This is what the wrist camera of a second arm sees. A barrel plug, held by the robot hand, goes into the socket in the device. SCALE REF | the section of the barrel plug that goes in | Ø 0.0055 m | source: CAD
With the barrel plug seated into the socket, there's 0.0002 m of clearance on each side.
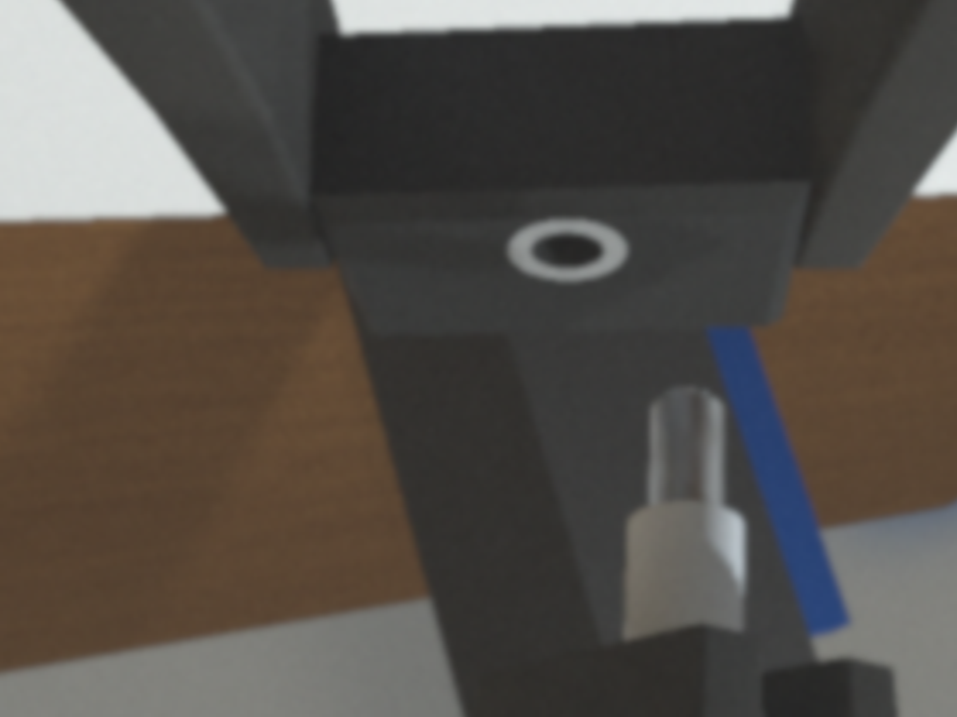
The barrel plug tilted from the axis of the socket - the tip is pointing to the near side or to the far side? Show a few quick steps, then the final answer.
If it were straight, the barrel plug would be seen about 67° from end-on
It's seen about 60° from end-on
Its tail end leans 67 - 60 = 7° to the near side, so its tip points to the far side
Final answer: far side
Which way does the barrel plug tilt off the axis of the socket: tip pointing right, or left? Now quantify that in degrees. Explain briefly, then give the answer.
Tip at (687, 400)
10 mm back along its center line: (685, 514)
If it were straight, that would be at (689, 520)
The difference has a component of 4.7 px left
At about 13.01 px/mm, that's 4.7 / 13.01 = 0.4 mm
Its tail end leans asin(0.4 / 10) = 2° that way, so its tip points right
Final answer: 2° right
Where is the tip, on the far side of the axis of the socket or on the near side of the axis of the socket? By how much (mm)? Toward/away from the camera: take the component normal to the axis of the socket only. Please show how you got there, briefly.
Tip at (687, 400), socket at (567, 250)
Gap along the axis ≈ 11.2 mm
Pushed straight in, it lands at (684, 273)
Its miss has a component of 24.7 px to the far side
Scale that way ≈ 6.11 px/mm
Offset = 24.7 / 6.11 = 4.0 mm
Final answer: 4.0 mm to the far side
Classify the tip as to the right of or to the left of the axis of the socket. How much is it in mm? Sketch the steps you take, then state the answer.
Tip at (687, 400), socket at (567, 250)
Gap along the axis ≈ 11.2 mm
Pushed straight in, it lands at (684, 273)
Its miss has a component of 117.0 px right
Scale that way ≈ 12.45 px/mm
Offset = 117.0 / 12.45 = 9.4 mm
Final answer: 9.4 mm right
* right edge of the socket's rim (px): (604, 249)
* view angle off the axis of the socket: 61°
